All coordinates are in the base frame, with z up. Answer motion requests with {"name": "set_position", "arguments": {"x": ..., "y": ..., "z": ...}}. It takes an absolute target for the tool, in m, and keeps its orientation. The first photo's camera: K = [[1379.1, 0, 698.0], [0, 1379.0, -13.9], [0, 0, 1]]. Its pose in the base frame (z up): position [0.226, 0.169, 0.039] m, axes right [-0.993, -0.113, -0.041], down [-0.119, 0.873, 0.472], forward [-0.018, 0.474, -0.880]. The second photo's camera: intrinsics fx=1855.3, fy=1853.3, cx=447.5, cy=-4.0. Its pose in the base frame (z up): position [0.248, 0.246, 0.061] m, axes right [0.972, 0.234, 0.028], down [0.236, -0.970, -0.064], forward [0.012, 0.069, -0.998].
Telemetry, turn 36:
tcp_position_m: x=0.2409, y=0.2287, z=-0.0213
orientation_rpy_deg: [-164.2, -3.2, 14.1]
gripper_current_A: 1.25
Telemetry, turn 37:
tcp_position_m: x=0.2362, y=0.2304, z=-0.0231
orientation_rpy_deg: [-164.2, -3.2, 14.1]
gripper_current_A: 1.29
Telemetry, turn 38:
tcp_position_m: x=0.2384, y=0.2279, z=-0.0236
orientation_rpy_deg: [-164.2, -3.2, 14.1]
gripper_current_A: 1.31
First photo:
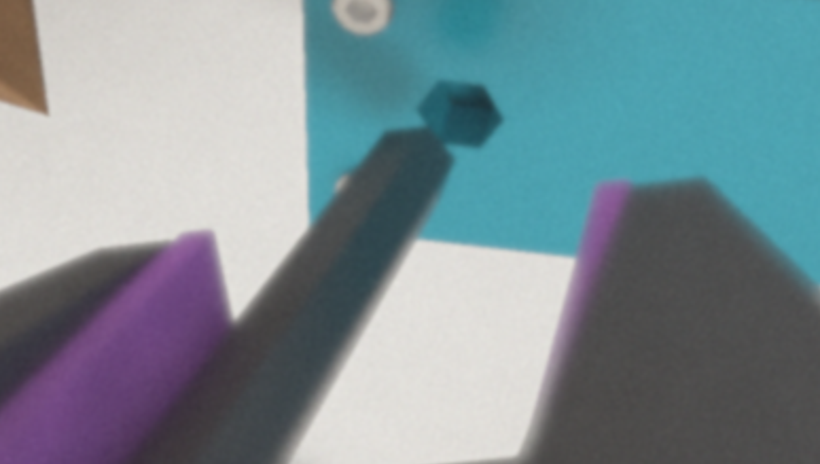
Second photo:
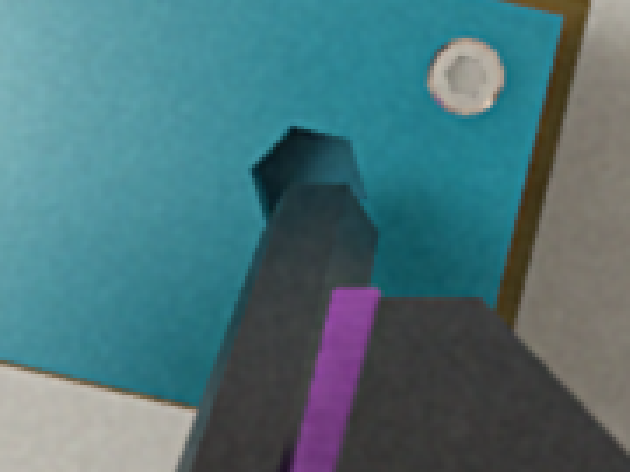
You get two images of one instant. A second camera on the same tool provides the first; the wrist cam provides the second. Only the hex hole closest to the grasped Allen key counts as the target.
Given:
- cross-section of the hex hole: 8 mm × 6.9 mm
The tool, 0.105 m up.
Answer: {"name": "set_position", "arguments": {"x": 0.2384, "y": 0.2279, "z": 0.0814}}
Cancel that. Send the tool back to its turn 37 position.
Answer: {"name": "set_position", "arguments": {"x": 0.2362, "y": 0.2304, "z": -0.0231}}
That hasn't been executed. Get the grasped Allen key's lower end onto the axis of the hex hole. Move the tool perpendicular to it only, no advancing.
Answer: {"name": "set_position", "arguments": {"x": 0.2366, "y": 0.2300, "z": -0.0236}}
